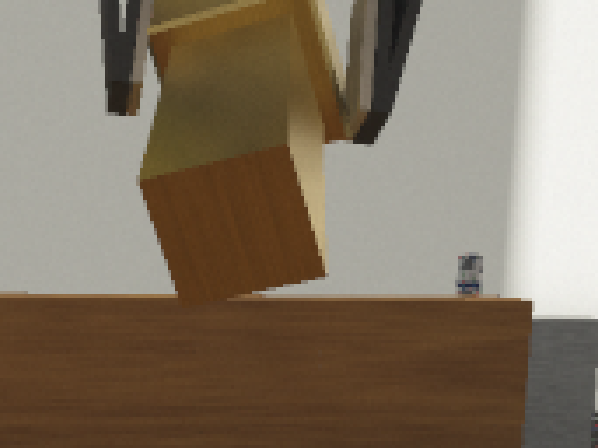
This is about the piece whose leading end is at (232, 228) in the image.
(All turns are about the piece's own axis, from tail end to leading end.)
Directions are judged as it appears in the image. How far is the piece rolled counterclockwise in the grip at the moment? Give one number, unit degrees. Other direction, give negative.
25
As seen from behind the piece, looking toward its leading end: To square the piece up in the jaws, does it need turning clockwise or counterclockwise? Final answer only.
Counterclockwise
